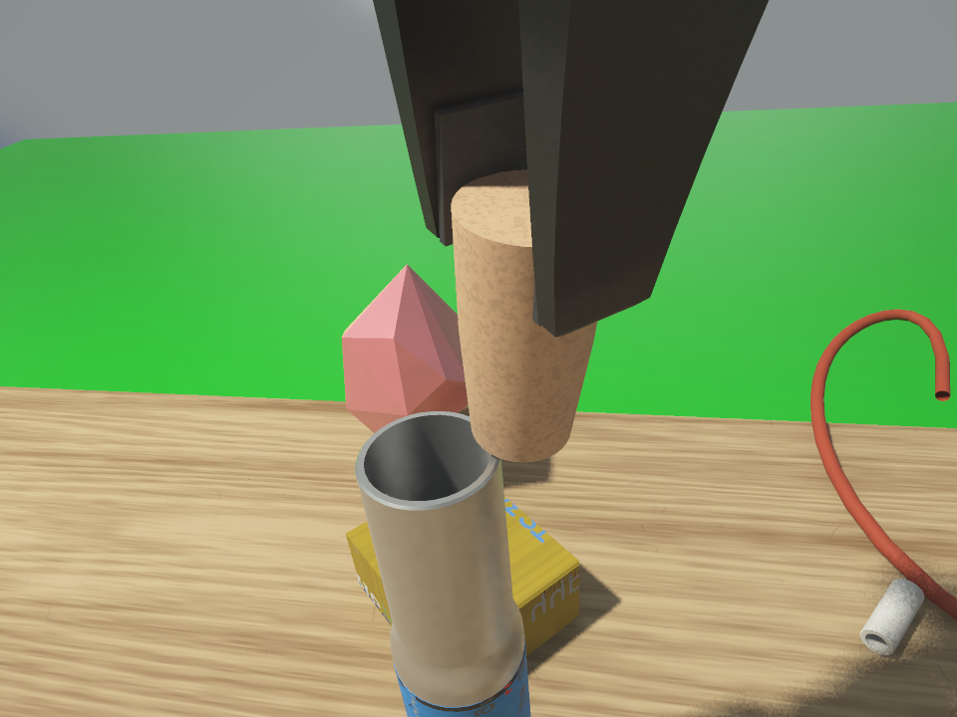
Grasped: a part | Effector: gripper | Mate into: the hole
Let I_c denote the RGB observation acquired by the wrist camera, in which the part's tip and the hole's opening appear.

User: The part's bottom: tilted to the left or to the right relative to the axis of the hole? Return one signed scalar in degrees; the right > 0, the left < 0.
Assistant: -4

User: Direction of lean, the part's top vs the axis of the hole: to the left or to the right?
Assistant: Right

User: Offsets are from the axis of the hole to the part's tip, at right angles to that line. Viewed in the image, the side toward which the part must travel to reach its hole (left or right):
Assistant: Left

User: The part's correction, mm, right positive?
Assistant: -15.1 mm

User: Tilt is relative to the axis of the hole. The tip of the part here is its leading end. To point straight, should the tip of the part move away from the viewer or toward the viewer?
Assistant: toward

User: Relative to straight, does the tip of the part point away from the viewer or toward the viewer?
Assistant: away

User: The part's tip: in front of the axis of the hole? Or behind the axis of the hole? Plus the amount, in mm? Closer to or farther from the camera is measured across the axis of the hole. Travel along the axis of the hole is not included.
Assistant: Behind, 3.2 mm
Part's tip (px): (520, 424)
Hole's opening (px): (427, 454)
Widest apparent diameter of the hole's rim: 128 px
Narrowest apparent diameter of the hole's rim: 84 px
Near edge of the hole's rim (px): (428, 500)
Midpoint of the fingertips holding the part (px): (529, 266)
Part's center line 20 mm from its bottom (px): (526, 324)
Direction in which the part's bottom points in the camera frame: [0.00, 0.77, 0.64]
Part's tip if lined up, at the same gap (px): (426, 448)
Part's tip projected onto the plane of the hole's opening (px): (521, 430)
